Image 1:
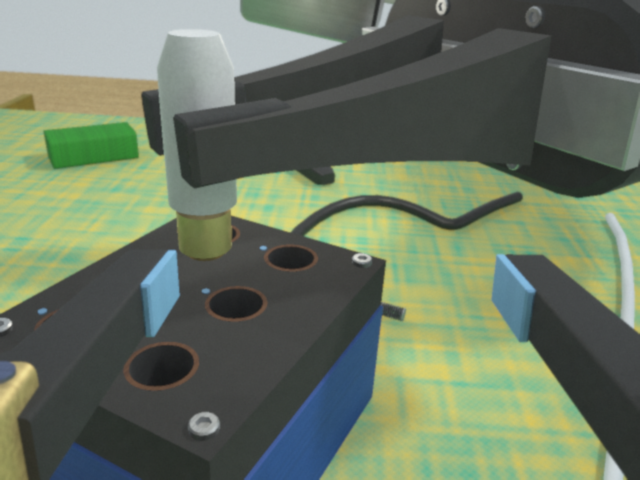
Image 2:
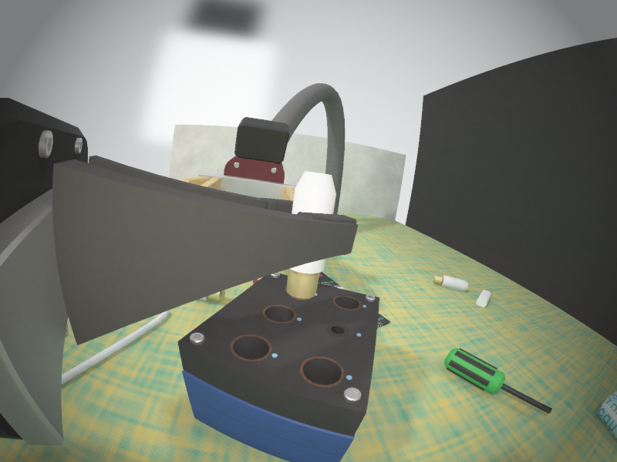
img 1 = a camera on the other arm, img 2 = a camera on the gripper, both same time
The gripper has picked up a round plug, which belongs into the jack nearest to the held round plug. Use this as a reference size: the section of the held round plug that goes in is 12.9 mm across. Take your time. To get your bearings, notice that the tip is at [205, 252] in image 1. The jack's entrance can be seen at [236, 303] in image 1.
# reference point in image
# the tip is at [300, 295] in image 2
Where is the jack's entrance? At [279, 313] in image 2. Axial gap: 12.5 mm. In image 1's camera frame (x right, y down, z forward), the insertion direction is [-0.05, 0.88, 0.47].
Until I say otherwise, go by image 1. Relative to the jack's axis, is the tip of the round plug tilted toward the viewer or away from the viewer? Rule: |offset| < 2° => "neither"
neither

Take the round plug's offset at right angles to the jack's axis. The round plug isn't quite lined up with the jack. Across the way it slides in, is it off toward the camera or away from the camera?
away

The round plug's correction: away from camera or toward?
Toward the camera.

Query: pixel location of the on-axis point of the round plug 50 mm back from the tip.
[194, 42]

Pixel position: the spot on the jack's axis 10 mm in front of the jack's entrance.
[235, 269]

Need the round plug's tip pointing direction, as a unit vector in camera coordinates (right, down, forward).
[-0.05, 0.88, 0.47]

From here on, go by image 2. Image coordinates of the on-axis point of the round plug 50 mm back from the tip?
[317, 177]

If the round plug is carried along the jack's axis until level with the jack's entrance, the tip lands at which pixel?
[297, 318]

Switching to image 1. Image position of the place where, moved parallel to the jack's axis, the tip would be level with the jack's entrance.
[208, 294]

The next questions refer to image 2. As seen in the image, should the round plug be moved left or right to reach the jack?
Left

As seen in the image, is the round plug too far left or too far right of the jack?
Too far right
